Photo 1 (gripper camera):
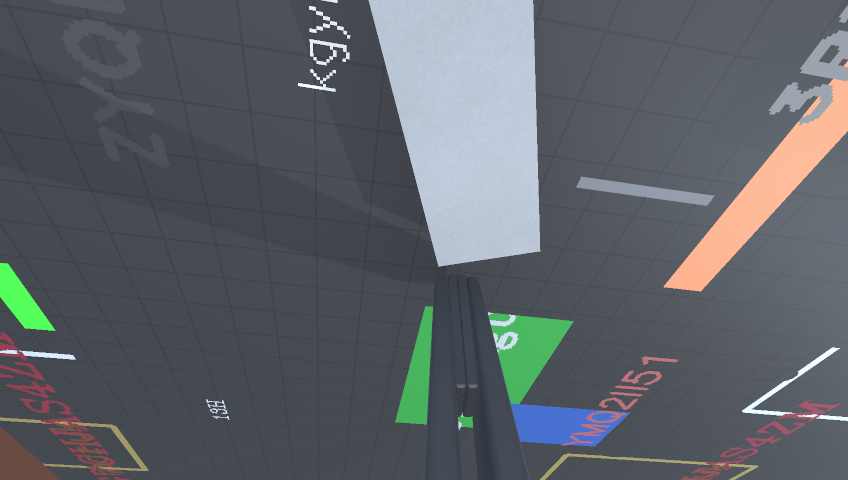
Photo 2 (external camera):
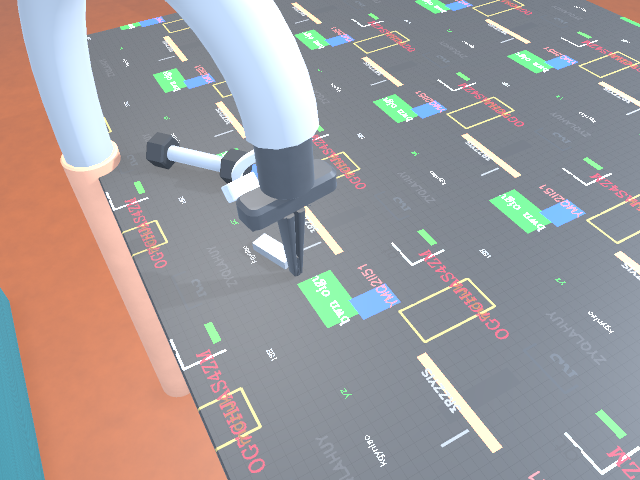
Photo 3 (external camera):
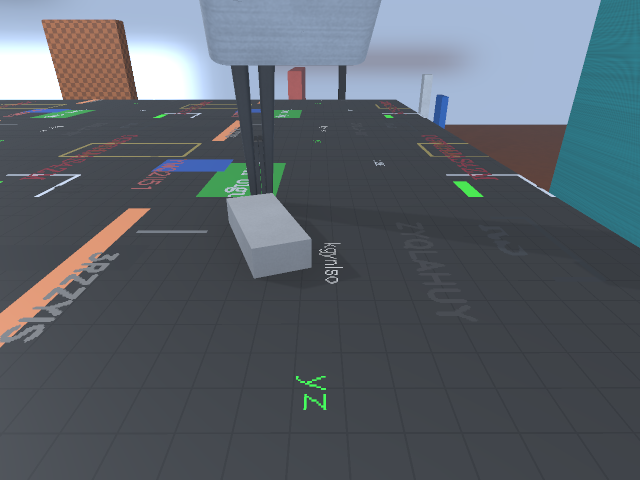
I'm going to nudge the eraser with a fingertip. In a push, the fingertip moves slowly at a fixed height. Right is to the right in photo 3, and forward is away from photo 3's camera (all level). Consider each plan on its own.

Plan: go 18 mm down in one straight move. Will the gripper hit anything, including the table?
Yes.

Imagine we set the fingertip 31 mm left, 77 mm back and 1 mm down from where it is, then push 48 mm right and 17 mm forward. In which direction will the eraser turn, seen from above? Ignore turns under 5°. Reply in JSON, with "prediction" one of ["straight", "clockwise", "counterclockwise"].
{"prediction": "counterclockwise"}

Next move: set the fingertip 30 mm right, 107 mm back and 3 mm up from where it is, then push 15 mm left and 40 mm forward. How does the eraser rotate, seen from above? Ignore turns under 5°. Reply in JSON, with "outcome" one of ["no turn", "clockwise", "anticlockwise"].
{"outcome": "no turn"}

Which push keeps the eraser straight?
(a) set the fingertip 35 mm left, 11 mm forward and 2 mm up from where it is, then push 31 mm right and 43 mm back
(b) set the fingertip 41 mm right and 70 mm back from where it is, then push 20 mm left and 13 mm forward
(a)

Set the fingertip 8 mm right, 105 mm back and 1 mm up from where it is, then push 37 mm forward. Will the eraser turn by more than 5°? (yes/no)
no

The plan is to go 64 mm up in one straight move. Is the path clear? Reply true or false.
true

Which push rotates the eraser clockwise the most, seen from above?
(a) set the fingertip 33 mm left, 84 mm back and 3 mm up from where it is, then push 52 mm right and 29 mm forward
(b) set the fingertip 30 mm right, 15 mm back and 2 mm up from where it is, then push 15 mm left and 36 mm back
(b)
